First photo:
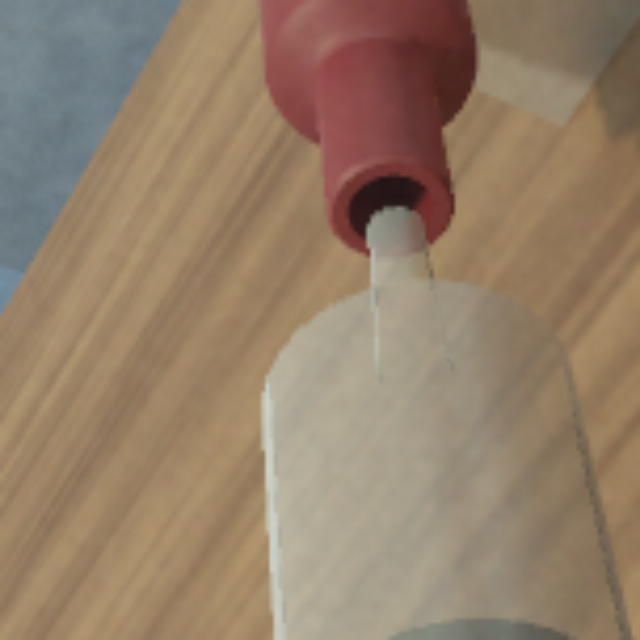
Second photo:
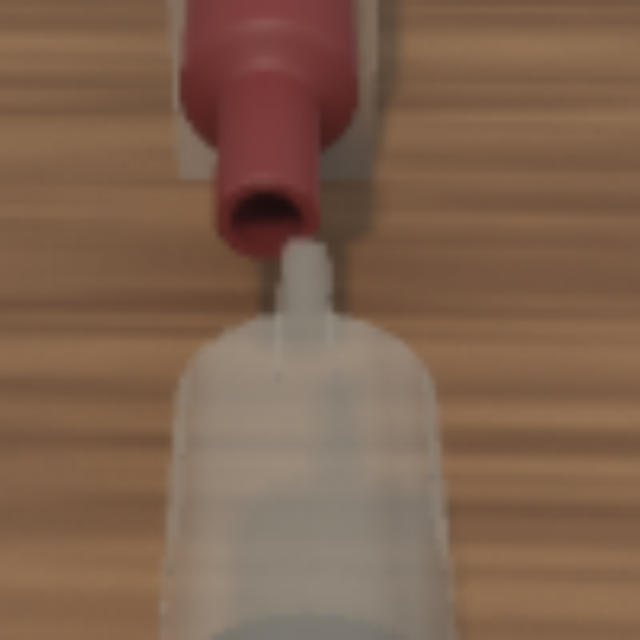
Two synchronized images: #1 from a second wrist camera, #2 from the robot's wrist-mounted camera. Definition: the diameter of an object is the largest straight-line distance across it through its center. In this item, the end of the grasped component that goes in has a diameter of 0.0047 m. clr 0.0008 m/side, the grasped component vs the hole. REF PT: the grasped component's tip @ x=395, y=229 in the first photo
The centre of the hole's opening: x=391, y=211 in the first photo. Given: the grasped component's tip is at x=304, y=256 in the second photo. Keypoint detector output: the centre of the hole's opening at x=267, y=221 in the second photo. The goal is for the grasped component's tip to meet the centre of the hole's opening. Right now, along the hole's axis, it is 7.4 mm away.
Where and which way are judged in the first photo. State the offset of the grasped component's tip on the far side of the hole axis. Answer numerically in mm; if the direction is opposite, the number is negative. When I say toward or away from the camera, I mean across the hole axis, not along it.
-3.8
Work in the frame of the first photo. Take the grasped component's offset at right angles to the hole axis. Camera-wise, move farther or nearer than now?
Farther
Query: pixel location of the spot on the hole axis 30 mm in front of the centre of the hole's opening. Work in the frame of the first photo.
x=430, y=498
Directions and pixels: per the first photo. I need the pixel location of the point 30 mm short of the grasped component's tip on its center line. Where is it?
x=438, y=537
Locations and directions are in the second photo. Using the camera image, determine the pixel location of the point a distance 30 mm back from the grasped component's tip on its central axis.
x=306, y=529
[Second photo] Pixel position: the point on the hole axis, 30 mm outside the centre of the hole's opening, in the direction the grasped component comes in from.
x=262, y=473
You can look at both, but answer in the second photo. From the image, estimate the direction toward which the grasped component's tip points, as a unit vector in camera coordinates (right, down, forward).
[0.02, -0.65, 0.76]
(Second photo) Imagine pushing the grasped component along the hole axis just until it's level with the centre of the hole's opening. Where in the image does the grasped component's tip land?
x=304, y=201
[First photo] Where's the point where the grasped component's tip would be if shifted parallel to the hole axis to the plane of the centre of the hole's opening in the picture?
x=387, y=167
